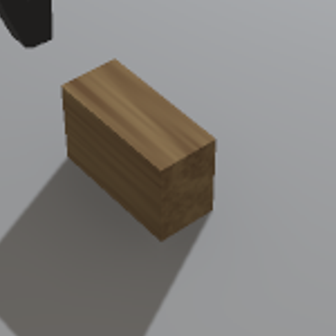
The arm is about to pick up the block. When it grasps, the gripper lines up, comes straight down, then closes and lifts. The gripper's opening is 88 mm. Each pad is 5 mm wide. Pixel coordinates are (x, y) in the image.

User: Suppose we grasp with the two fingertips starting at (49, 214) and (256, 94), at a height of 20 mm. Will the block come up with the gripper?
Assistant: Yes.
